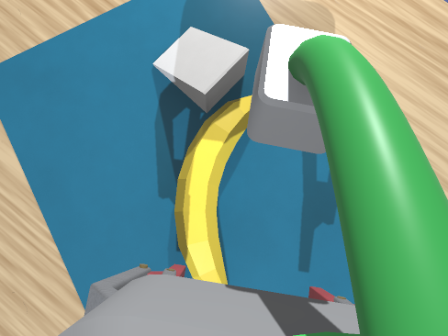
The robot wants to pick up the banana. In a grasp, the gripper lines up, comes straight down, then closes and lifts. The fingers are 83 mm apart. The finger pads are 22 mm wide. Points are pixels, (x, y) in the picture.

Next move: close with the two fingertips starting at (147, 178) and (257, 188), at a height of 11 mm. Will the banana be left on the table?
No
